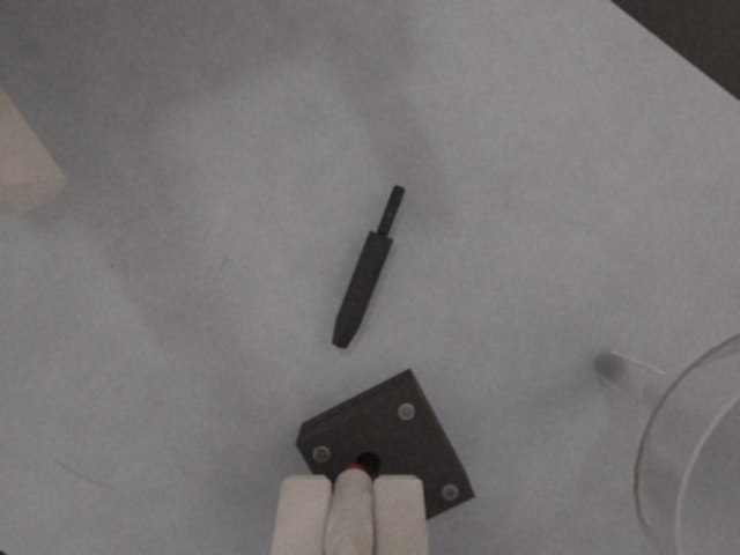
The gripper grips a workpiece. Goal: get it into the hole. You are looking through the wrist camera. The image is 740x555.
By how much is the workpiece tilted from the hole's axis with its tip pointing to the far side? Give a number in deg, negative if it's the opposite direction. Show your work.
If it were straight, the workpiece would be seen about 31° from end-on
It's seen about 25° from end-on
Its back end leans 31 - 25 = 6° to the near side, so its tip points to the far side
Answer: 6
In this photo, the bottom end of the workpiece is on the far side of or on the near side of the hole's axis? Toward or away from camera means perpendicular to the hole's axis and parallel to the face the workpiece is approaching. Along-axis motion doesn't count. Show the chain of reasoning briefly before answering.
Tip at (355, 475), hole at (368, 464)
Gap along the axis ≈ 0.5 mm
Pushed straight in, it lands at (355, 474)
Its miss has a component of 10.4 px to the far side
Scale that way ≈ 3.44 px/mm
Offset = 10.4 / 3.44 = 3.0 mm
Answer: far side
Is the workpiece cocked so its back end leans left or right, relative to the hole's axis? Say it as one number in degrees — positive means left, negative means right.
1
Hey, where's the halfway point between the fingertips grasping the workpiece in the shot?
(352, 492)
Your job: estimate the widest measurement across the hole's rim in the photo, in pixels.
26 px
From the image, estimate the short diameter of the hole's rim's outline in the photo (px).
24 px
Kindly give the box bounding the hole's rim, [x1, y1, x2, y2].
[355, 452, 381, 476]
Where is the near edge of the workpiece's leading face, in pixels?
(355, 463)
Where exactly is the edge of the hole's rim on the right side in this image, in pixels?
(381, 464)
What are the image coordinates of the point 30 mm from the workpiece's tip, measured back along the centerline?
(348, 544)
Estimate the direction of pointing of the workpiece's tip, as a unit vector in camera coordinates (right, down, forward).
[0.01, -0.02, 1.00]
